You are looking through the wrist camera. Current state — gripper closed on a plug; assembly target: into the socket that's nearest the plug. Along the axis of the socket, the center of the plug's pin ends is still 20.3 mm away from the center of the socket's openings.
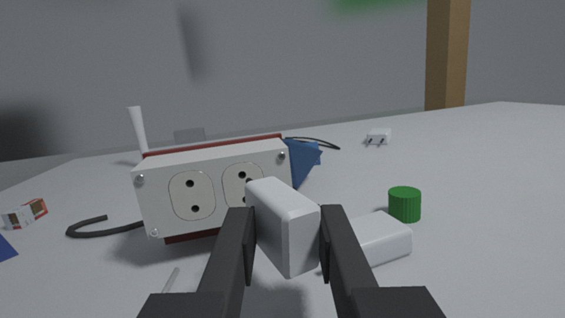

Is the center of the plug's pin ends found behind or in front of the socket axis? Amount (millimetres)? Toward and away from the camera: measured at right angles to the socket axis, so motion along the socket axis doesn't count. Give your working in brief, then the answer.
Tip at [249, 194], socket at [244, 187]
Gap along the axis ≈ 20.3 mm
Pushed straight in, it lands at [247, 183]
Its miss has a component of 3.1 px toward the viewer
Scale that way ≈ 1.32 px/mm
Offset = 3.1 / 1.32 = 2.3 mm
Final answer: 2.3 mm in front

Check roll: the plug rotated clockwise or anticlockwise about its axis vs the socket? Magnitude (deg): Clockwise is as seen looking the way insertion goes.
4° clockwise

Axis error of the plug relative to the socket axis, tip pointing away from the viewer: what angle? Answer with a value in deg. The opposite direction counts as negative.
-4

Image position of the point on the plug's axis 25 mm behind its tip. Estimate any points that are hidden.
[266, 209]

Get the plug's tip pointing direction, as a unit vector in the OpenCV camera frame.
[-0.49, -0.25, 0.84]

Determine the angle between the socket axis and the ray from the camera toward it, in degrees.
20

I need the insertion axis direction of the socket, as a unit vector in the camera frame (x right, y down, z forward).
[-0.18, -0.25, 0.95]
